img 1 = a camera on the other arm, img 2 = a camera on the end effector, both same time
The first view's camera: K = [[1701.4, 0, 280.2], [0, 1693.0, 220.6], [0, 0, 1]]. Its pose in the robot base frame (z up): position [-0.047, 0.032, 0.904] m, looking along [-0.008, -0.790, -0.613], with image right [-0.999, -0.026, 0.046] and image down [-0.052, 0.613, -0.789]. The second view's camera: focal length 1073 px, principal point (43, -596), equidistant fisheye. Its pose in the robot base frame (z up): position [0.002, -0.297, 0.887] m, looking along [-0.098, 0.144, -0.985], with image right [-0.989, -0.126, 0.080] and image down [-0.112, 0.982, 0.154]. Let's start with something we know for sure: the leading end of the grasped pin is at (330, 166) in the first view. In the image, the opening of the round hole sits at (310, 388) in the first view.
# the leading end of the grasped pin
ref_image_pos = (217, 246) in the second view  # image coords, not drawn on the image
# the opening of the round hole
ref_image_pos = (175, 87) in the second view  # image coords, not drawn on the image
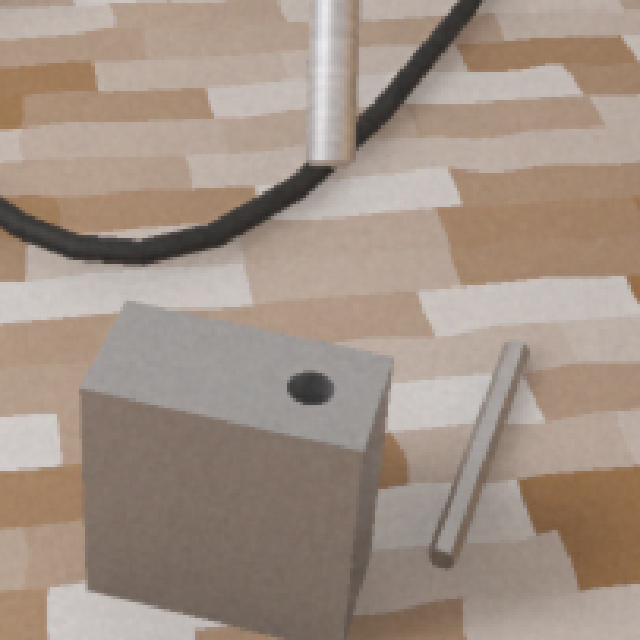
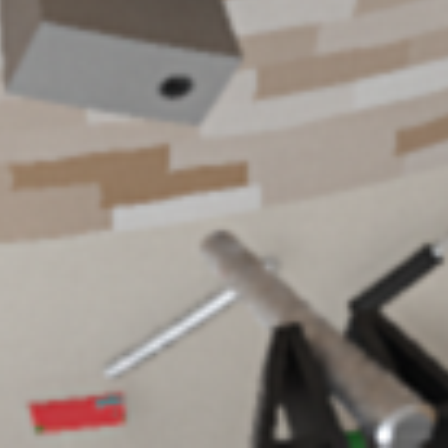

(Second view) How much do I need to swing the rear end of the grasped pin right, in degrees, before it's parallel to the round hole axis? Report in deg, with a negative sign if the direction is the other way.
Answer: -11

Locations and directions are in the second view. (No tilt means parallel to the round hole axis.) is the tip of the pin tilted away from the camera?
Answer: yes

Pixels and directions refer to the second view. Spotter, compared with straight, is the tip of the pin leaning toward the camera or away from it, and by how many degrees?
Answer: Away from the camera, 34°

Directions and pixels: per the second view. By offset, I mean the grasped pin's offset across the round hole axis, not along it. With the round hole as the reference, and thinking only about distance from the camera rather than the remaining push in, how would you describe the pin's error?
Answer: Further from the camera than the target

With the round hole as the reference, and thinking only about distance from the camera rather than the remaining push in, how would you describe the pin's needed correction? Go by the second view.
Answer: Closer to the camera
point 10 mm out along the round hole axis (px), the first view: (315, 336)
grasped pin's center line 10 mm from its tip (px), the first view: (332, 88)
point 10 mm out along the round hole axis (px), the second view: (185, 122)
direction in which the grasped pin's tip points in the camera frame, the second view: [-0.12, 0.44, 0.89]
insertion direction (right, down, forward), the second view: [-0.08, -0.15, 0.98]
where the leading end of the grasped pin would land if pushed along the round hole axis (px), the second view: (175, 90)
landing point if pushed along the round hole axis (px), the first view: (311, 393)

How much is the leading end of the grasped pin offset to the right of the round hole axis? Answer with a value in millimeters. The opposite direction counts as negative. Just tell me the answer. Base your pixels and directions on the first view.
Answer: 0.2
